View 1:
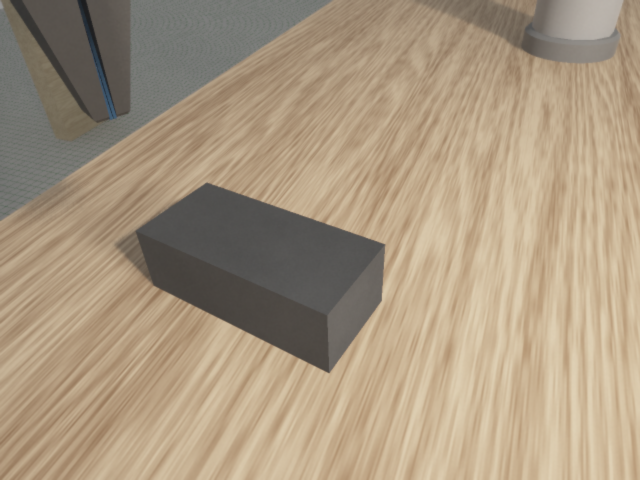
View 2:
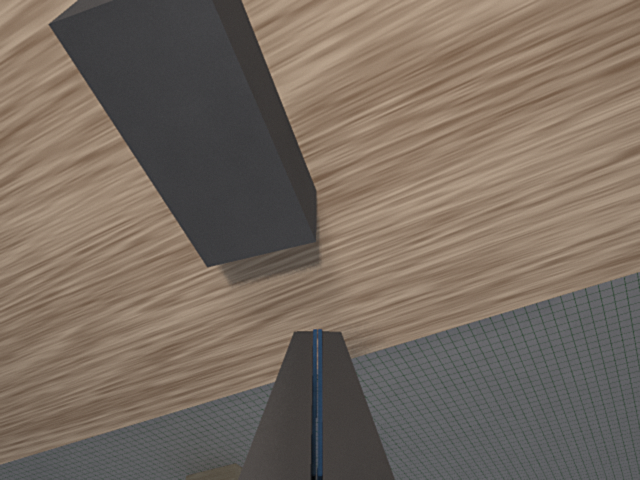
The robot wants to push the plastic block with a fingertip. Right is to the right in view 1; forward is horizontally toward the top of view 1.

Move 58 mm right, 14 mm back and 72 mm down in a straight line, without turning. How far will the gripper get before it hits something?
About 84 mm
